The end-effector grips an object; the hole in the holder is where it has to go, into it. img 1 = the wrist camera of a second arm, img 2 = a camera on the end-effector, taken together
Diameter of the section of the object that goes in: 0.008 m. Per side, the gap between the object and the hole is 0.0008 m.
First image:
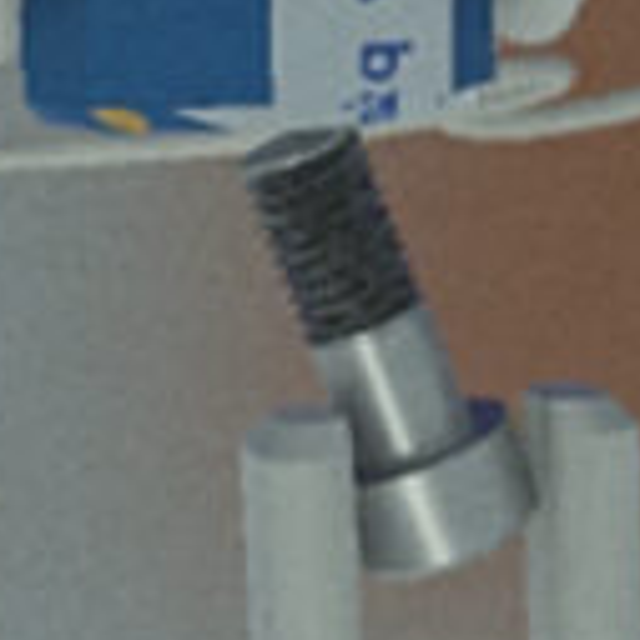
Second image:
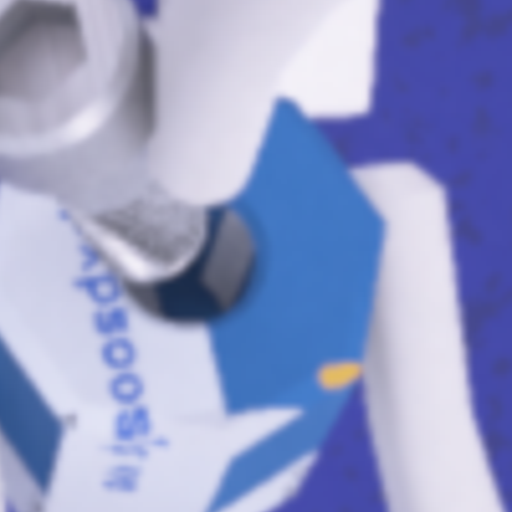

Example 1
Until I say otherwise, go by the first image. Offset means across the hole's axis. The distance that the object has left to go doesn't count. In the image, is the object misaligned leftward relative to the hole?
No
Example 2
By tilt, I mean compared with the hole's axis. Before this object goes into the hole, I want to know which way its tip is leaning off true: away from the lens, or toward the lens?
Toward the lens
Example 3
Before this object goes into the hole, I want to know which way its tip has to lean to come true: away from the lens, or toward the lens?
Away from the lens
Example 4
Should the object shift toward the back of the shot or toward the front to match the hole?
Toward the front
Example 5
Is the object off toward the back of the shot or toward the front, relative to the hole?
Toward the back
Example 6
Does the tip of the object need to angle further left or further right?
Further right
